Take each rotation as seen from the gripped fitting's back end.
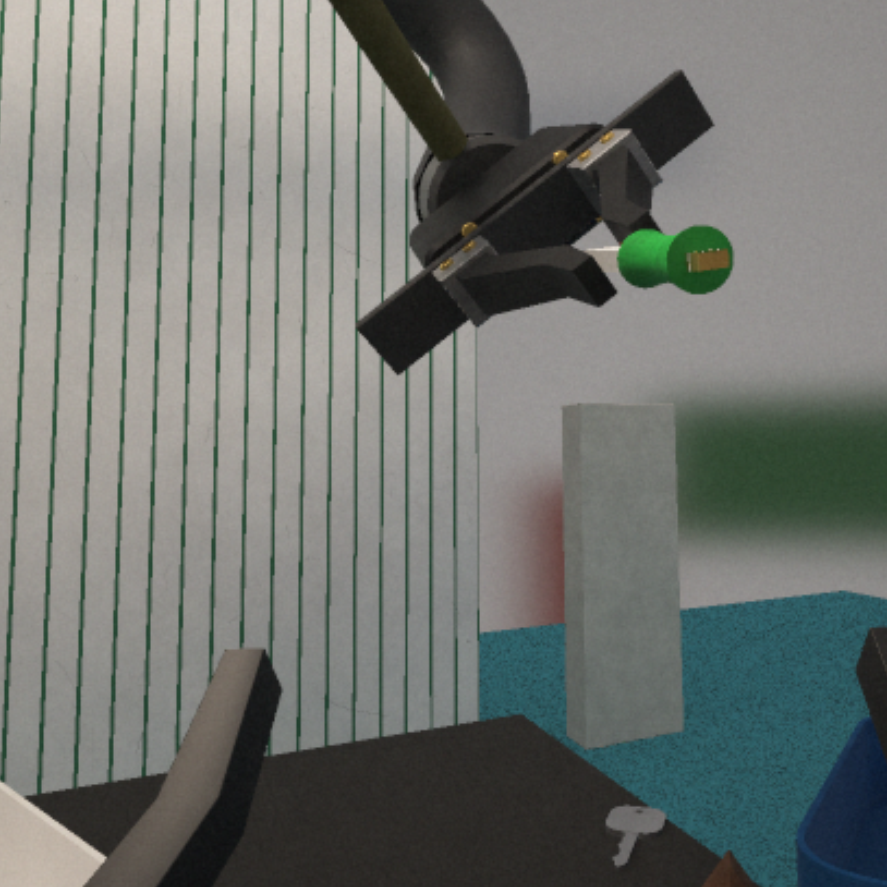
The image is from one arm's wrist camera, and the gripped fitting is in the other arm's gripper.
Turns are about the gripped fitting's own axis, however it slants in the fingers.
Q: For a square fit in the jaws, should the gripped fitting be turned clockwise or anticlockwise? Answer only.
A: clockwise

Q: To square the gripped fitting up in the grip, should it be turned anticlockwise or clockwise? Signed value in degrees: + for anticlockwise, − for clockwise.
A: -31

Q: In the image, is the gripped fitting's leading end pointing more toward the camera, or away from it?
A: toward
